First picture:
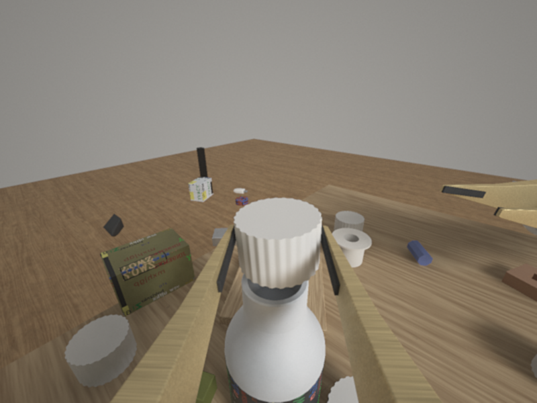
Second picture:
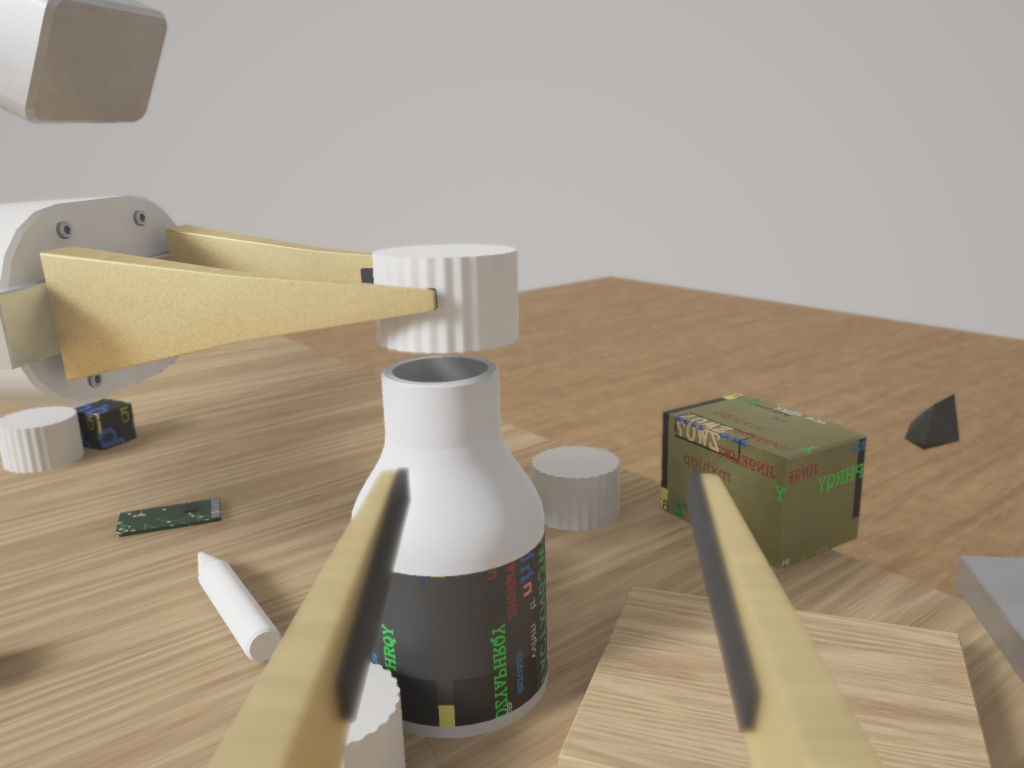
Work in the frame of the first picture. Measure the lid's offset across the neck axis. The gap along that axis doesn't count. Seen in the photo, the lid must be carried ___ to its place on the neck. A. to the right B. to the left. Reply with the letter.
B
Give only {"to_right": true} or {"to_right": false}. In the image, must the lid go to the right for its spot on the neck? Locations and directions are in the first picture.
{"to_right": false}
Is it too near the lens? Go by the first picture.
No
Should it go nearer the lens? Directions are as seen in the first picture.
Yes
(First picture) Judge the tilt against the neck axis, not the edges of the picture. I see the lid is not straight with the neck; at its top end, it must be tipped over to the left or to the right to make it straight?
It must be tipped to the right.
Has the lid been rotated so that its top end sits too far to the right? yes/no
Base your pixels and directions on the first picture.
no
